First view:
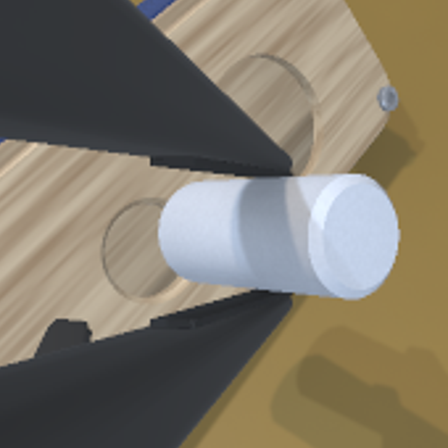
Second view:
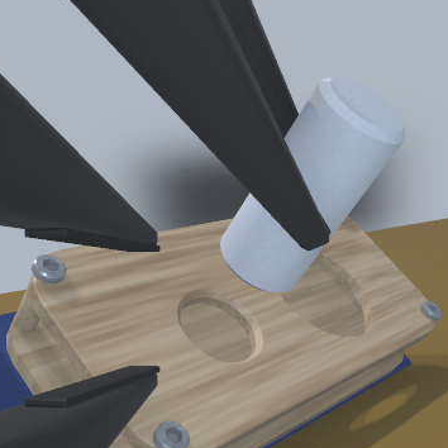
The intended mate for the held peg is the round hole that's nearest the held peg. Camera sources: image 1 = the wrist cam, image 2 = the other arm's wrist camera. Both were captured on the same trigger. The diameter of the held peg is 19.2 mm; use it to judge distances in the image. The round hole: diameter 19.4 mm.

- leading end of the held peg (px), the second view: [256, 264]
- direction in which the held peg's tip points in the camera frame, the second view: [-0.49, 0.66, 0.56]
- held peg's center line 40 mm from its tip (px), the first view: [346, 236]
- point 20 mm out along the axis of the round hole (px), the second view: [262, 266]
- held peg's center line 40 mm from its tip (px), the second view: [356, 119]
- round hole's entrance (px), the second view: [221, 325]
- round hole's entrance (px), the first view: [153, 250]
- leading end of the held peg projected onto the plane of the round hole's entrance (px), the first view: [154, 230]
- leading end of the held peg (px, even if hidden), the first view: [200, 231]
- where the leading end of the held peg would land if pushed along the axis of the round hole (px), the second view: [222, 313]
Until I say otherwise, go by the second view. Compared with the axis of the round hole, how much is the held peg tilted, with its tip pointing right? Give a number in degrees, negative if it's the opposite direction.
0
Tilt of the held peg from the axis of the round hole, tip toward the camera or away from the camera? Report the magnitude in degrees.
0°
